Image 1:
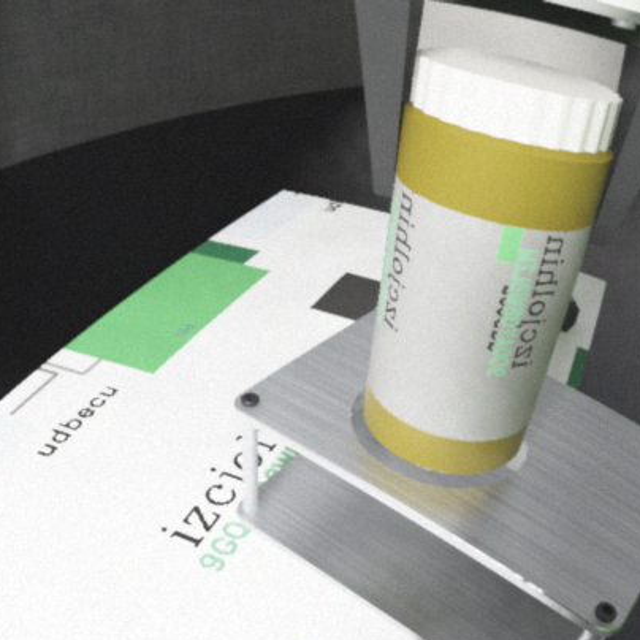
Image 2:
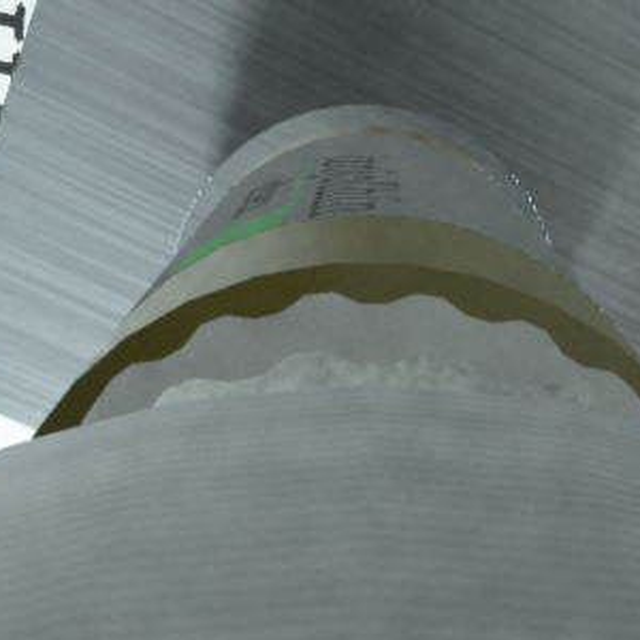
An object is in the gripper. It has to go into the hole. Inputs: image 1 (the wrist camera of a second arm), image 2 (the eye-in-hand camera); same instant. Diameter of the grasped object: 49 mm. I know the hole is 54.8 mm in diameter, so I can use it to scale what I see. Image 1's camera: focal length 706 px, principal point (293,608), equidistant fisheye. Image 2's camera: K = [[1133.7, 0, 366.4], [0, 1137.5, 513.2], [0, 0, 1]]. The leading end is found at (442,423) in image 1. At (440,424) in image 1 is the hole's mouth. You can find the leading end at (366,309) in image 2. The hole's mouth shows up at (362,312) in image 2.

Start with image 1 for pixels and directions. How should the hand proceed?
It's lined up and straight, so push it straight in.
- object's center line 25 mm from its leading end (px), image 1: (459,355)
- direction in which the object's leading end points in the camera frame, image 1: [-0.05, 0.58, 0.81]
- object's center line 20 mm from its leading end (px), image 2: (366,346)
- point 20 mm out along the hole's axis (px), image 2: (361,351)
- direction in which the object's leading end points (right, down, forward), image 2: [0.00, -0.40, 0.92]
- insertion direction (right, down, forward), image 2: [0.01, -0.40, 0.92]
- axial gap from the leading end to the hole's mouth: 0.3 mm
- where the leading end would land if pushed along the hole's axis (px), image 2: (366,308)
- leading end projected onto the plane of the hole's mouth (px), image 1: (442,424)
